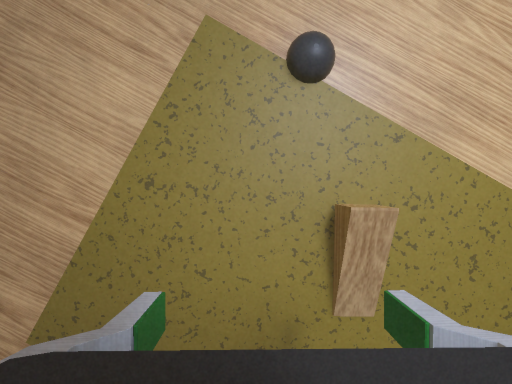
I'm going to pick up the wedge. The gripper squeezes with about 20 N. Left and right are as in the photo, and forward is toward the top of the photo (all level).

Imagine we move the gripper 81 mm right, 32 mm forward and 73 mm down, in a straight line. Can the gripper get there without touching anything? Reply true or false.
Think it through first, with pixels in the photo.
Path of the gripper's tip: [275, 309] to [377, 215]
Height above the table: 98 mm to 25 mm
Nothing is in the way.
Answer: true

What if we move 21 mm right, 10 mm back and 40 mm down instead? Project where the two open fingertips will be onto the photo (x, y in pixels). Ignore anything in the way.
[225, 292] and [383, 291]

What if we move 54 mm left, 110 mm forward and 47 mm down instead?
[101, 92] and [256, 93]

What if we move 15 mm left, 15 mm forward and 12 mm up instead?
[114, 286] and [361, 284]

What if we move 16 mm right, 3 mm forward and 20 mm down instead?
[211, 284] and [393, 283]
